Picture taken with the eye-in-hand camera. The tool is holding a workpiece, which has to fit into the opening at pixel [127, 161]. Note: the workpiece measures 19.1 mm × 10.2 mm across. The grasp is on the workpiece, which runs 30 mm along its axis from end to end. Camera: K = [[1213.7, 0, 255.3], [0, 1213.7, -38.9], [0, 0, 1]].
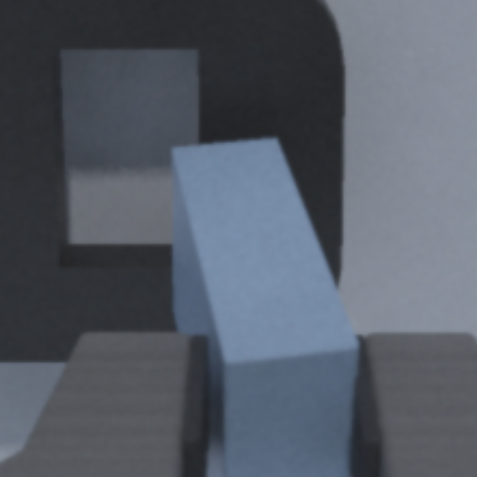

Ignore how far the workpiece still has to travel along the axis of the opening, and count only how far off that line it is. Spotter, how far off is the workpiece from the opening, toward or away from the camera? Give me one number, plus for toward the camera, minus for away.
-3.2 mm

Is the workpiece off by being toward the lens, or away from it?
Away from the lens, 3.2 mm.

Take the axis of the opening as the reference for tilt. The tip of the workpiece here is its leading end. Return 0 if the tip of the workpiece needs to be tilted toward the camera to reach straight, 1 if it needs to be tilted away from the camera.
1

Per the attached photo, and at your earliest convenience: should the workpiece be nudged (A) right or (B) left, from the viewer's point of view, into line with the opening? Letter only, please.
B

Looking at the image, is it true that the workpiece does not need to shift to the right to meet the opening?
Yes

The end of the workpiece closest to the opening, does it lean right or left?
It leans left.

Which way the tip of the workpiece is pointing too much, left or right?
It points too much to the left.

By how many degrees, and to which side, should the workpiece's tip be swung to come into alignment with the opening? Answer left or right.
13 degrees, right
